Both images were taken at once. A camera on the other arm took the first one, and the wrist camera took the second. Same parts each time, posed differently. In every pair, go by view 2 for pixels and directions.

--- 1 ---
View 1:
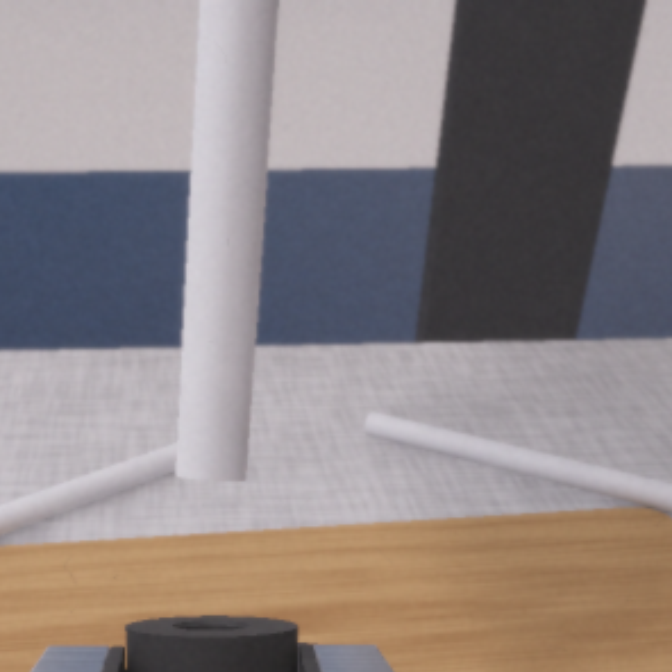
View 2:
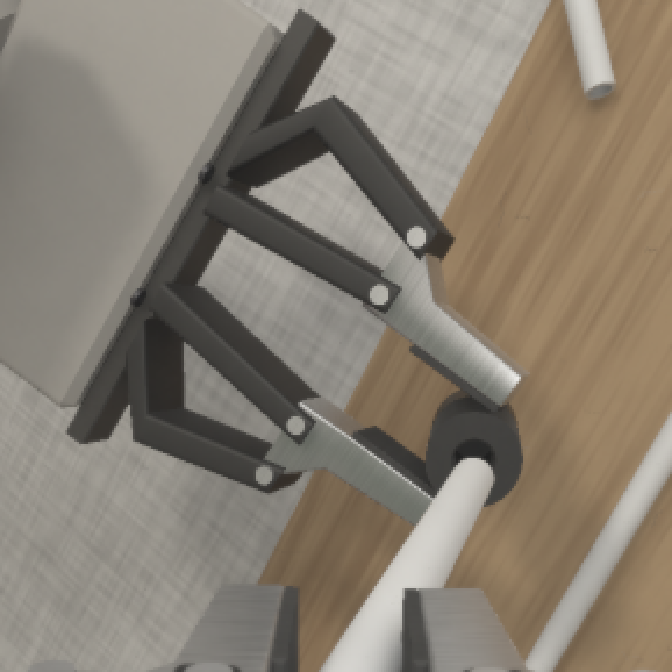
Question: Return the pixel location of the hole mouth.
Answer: [473, 460]

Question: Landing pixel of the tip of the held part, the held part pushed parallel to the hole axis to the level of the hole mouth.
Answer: [473, 460]

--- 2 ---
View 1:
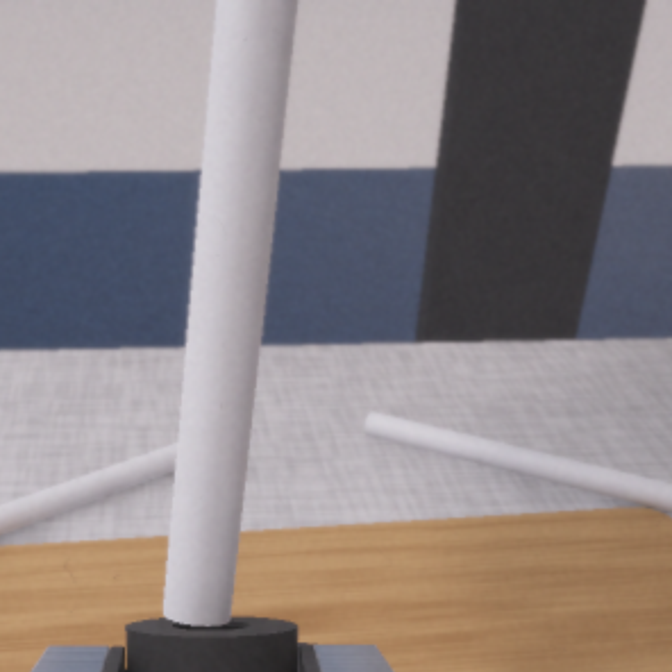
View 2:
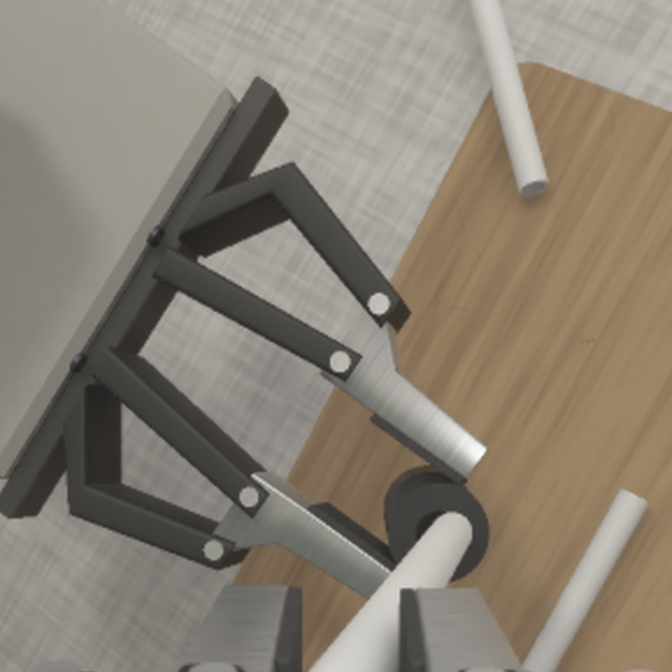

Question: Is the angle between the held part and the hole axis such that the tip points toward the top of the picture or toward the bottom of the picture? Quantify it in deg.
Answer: 0°

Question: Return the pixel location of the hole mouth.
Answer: [438, 534]

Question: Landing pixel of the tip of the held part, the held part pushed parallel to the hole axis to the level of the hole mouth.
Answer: [451, 532]

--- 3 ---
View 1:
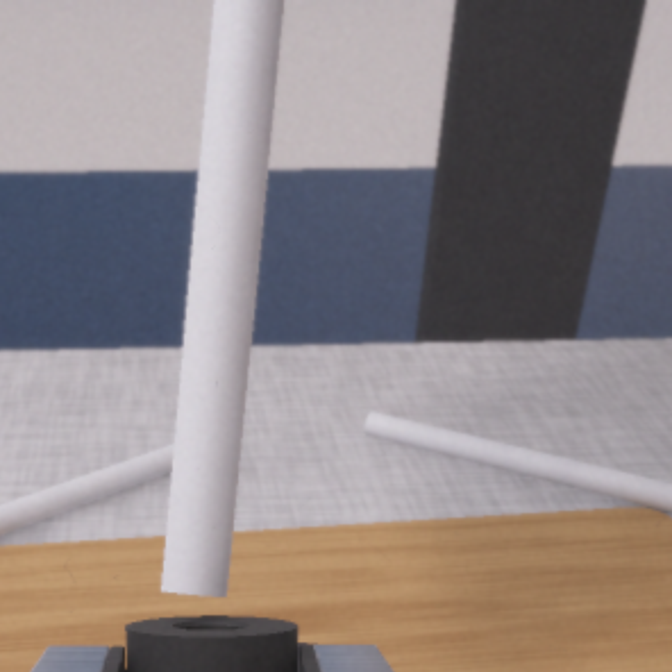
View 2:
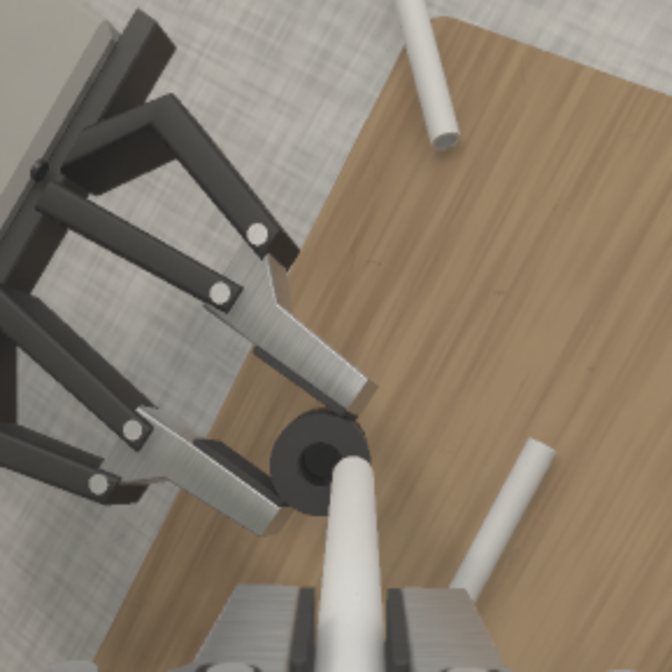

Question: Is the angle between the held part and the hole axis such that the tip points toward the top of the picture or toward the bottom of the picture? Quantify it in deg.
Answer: up, 7°

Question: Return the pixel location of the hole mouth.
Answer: [320, 465]

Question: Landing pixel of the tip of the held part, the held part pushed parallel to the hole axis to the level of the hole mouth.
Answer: [353, 475]

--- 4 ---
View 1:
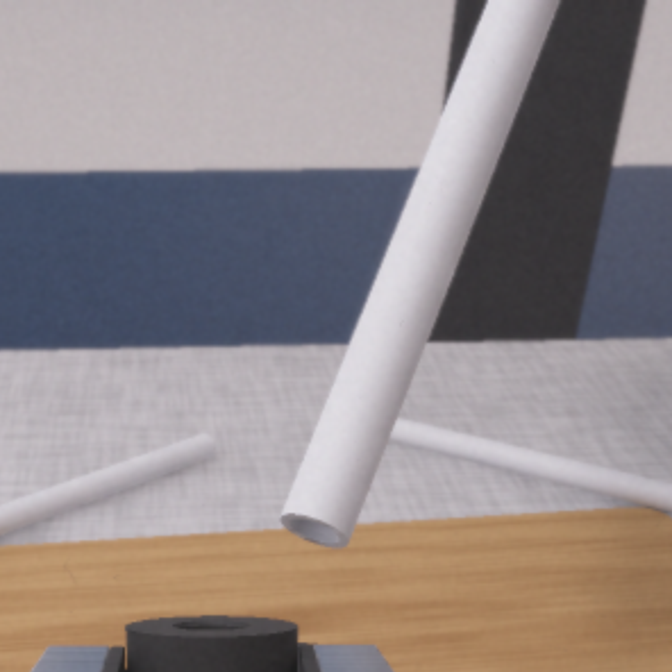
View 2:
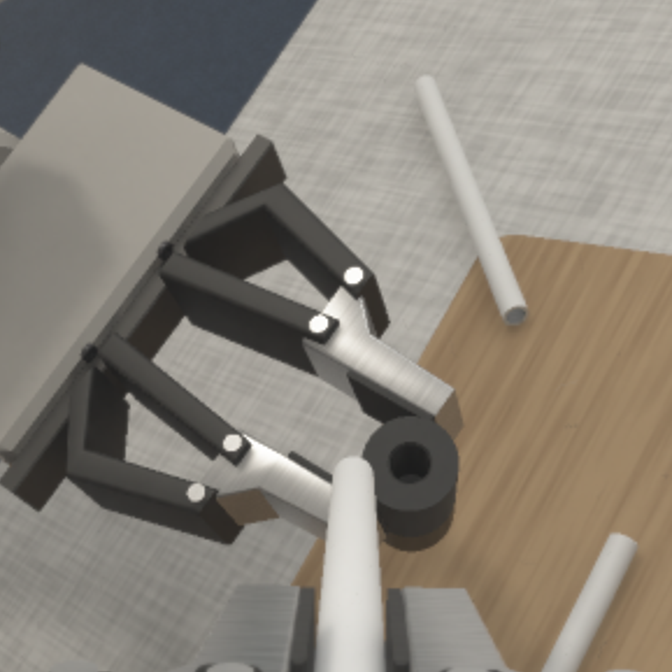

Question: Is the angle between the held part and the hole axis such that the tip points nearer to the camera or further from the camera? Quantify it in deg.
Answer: further, 29°

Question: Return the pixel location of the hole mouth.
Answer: [410, 463]

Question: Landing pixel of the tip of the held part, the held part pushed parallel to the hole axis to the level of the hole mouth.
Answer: [356, 493]

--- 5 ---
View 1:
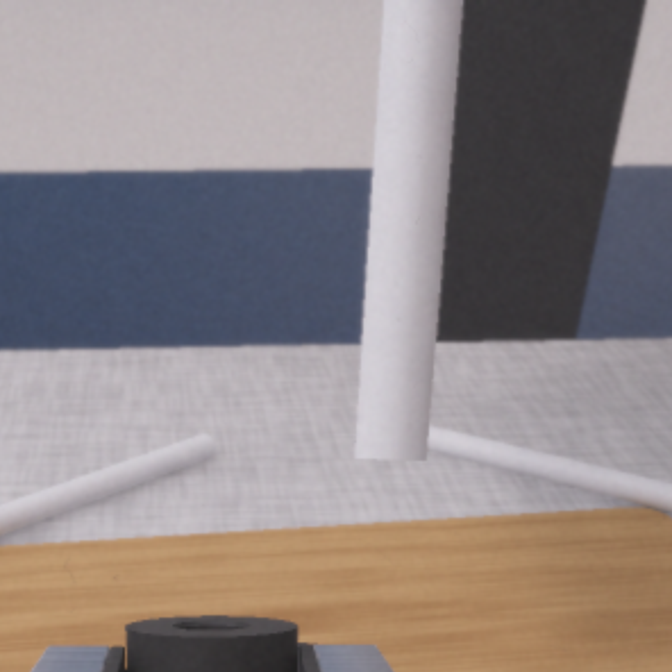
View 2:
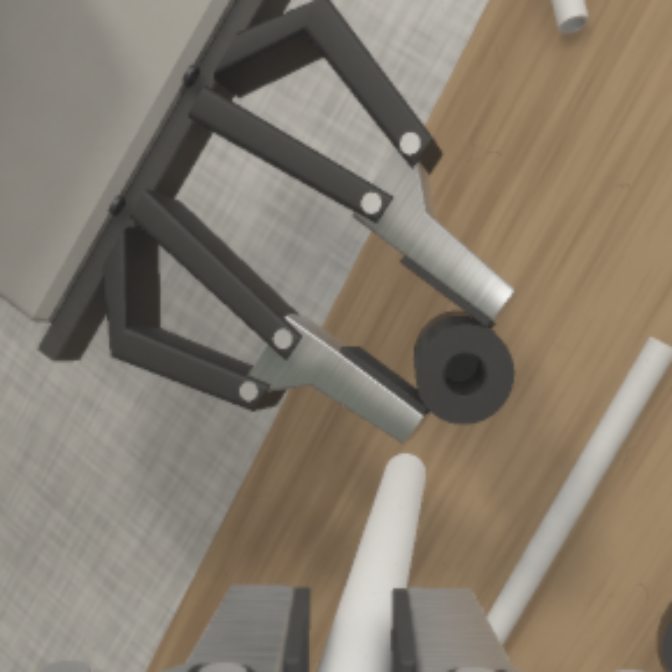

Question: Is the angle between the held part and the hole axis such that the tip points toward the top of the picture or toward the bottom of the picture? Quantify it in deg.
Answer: 0°

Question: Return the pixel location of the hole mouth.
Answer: [465, 375]

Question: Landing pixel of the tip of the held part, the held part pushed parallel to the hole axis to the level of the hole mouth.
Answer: [404, 454]

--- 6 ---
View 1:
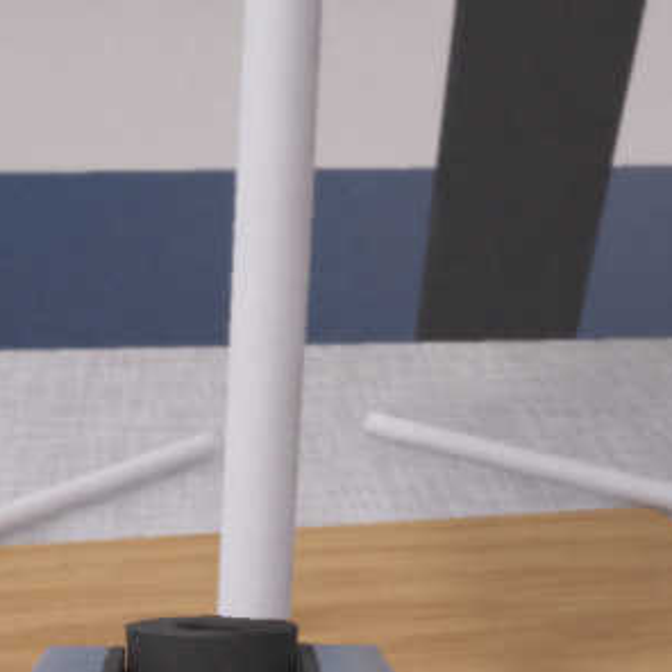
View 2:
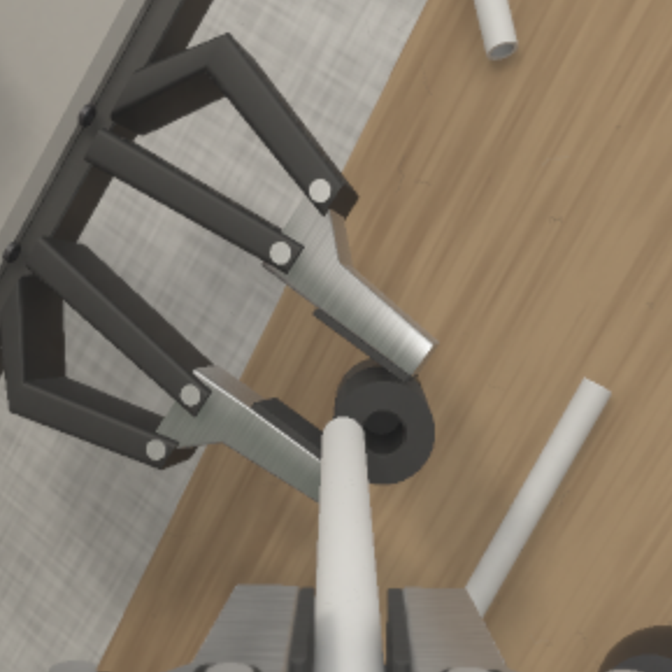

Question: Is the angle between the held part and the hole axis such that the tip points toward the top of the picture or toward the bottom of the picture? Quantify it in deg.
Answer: up, 4°

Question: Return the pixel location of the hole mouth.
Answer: [383, 434]

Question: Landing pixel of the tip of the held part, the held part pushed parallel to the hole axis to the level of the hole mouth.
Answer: [343, 436]
